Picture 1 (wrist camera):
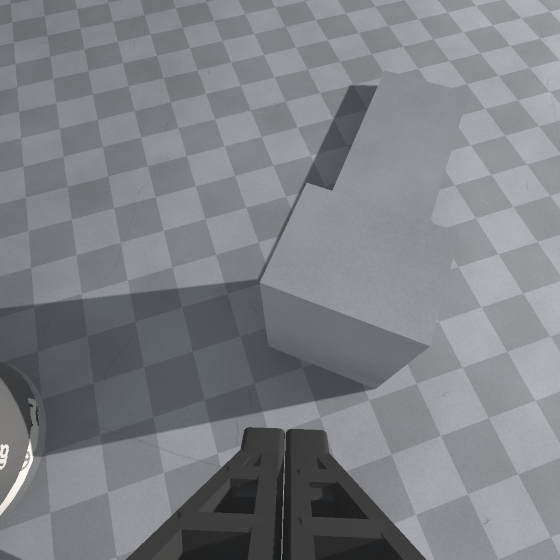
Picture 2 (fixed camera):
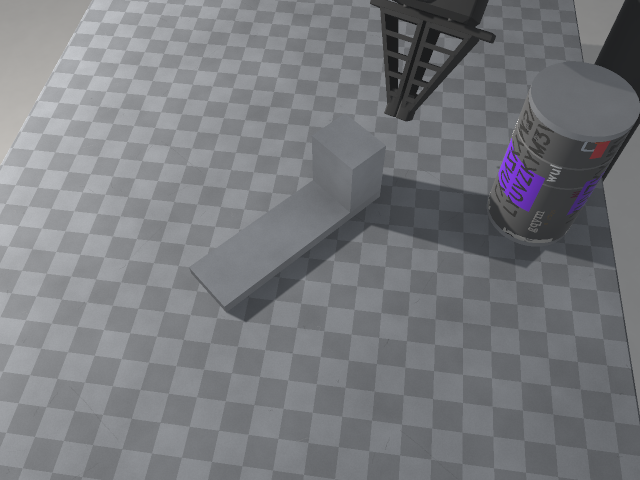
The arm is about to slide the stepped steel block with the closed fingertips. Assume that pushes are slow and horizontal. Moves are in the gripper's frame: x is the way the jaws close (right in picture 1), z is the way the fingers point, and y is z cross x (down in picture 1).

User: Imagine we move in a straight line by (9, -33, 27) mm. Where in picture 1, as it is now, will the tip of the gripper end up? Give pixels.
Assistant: (322, 300)

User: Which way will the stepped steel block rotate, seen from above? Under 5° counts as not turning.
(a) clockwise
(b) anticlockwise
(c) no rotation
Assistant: c
